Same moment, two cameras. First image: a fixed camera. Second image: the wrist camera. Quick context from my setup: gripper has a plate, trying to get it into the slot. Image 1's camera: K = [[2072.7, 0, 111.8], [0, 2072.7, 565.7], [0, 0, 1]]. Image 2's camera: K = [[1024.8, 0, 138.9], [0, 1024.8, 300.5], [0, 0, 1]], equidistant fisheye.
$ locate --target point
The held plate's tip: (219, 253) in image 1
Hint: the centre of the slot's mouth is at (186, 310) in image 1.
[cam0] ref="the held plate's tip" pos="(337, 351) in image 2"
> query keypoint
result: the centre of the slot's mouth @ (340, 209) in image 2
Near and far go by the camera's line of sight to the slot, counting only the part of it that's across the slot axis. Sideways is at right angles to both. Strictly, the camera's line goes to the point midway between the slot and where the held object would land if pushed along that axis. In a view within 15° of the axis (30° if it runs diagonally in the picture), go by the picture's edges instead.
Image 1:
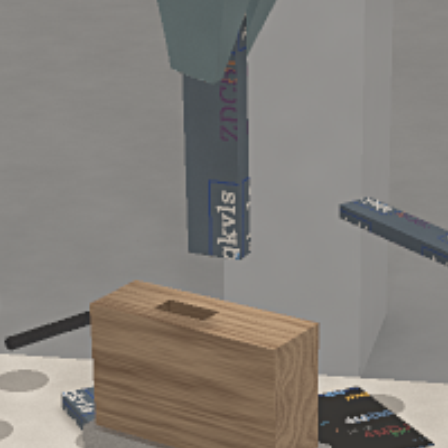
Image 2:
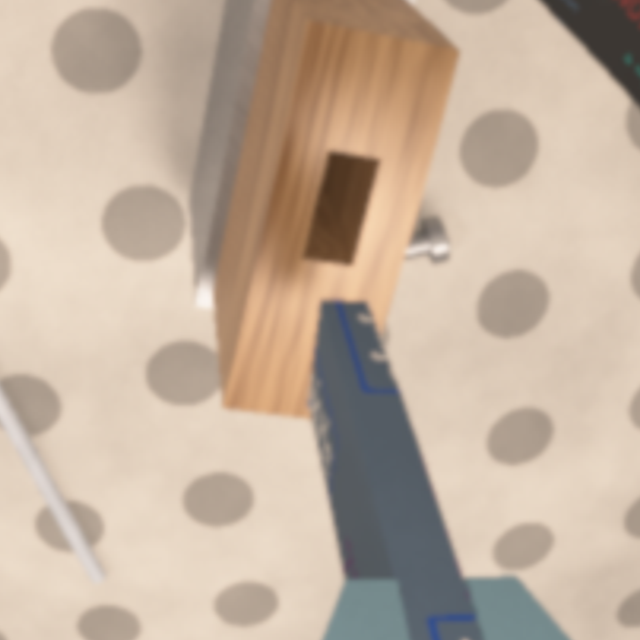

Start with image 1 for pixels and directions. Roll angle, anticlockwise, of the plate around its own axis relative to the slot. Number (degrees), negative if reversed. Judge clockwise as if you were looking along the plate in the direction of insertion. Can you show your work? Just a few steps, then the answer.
Across its leading end, its midline runs from (193, 249) to (245, 256)
Matched to the slot, that would run from (195, 247) to (243, 258)
So it's rolled about 8° anticlockwise
Answer: 8

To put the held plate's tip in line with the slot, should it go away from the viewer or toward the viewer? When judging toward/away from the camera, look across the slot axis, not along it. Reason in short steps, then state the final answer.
Image 1: leading end at (219, 253), slot at (186, 310)
Image 2: leading end at (337, 351), slot at (340, 209)
Let g be the gap along the axis, d the offset away from image 1's camera, and s the offset to the right in image 1
s ≈ 9.6 mm
In image 1 it looks 15.3 mm out along the axis: 0.93 g + 0.37 d = 15.3
In image 2 it looks -7.3 mm across the axis (right is positive): 1.0 d + 0.05 s = -7.3
Solving: g = 19.5 mm, d = -7.8 mm
Answer: Away

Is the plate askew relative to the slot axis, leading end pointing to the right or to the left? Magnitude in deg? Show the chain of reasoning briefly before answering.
Leading end at (219, 253)
30 mm back along its center line: (216, 146)
If it were straight, that would be at (217, 146)
The difference has a component of 0.9 px to the left
At about 3.74 px/mm, that's 0.9 / 3.74 = 0.2 mm
Its rear end leans asin(0.2 / 30) = 0° that way
Answer: 0 degrees
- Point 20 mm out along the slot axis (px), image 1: (184, 242)
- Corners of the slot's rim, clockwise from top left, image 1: (153, 308), (169, 299), (219, 311), (203, 320)
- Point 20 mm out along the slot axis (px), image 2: (365, 273)
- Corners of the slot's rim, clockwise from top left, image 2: (327, 149), (381, 158), (353, 266), (301, 259)
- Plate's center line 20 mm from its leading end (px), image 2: (361, 440)
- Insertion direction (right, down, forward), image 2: [0.02, -0.48, 0.88]
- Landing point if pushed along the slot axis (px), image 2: (317, 283)
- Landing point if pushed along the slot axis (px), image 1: (220, 319)
